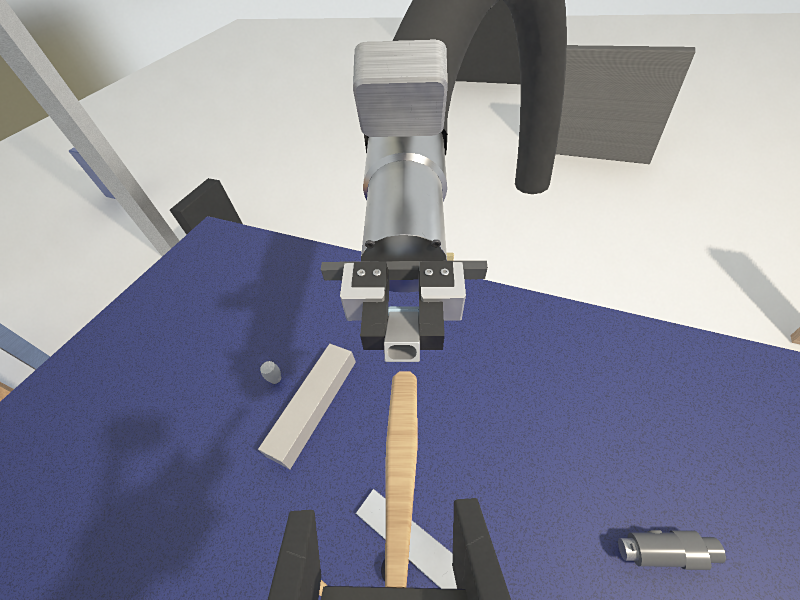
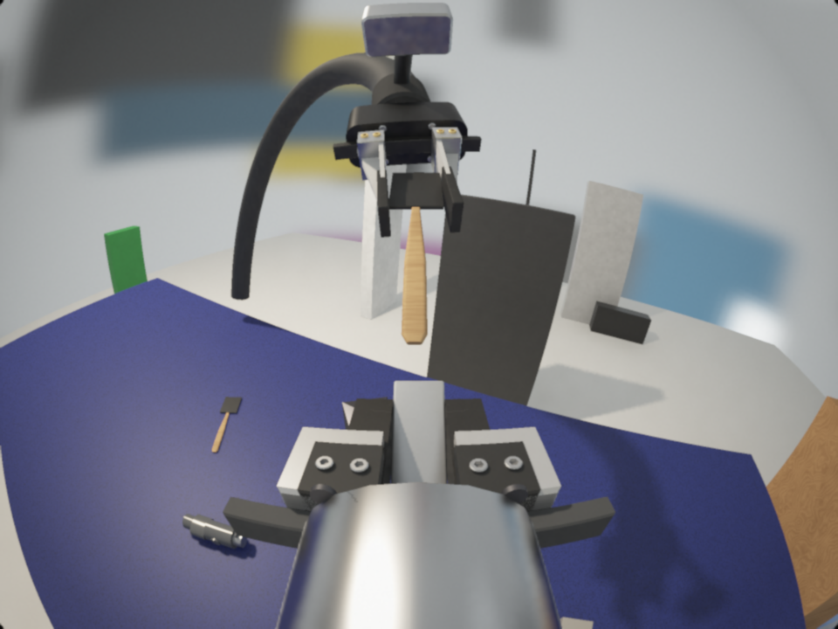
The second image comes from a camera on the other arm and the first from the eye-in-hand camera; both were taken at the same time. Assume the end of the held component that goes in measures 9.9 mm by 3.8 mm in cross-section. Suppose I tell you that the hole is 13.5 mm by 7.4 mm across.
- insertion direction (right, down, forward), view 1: [0.03, -0.36, 0.93]
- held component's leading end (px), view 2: [414, 343]

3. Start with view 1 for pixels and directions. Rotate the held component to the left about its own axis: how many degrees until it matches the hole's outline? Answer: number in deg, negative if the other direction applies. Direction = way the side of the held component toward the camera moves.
0
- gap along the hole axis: 17 mm
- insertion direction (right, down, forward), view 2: [0.00, 0.80, -0.60]

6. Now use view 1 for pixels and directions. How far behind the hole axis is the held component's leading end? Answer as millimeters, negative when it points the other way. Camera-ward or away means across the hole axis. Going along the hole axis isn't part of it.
0
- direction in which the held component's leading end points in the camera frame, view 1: [0.03, -0.36, 0.93]
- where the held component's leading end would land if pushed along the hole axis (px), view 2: [414, 387]
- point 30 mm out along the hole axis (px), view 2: [418, 315]
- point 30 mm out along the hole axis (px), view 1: [399, 390]
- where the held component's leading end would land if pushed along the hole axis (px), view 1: [405, 353]
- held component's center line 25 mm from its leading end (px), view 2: [414, 291]

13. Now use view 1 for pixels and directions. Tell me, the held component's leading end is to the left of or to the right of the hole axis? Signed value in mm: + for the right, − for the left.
+2
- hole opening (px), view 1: [401, 352]
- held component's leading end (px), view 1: [404, 373]
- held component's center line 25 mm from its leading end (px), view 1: [403, 411]

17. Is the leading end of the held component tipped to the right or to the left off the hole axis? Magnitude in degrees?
0°
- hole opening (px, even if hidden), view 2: [418, 386]
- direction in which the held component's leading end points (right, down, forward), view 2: [0.00, 0.80, -0.60]
